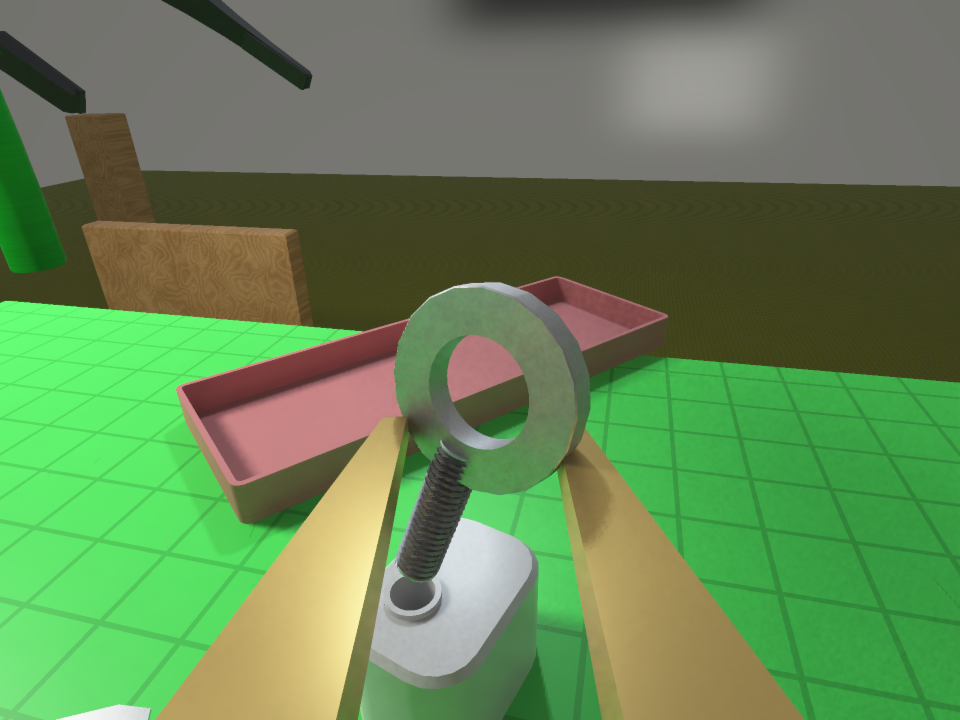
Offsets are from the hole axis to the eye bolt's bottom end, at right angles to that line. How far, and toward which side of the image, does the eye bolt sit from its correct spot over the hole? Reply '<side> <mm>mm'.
right 2mm

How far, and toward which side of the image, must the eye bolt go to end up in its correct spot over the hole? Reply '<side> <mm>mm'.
left 2mm

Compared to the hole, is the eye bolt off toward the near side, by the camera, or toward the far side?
Toward the near side, 9 mm.

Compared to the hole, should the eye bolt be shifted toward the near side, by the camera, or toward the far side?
Toward the far side, 9 mm.

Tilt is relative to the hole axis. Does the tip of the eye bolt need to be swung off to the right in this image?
Yes.
